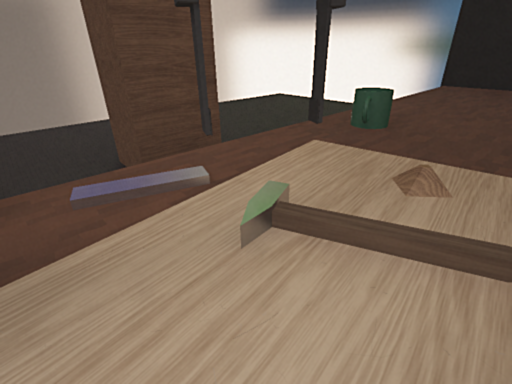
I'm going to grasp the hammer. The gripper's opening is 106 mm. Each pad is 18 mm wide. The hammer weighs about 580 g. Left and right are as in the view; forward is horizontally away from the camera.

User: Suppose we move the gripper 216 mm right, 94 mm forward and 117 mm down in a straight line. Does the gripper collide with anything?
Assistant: Yes.
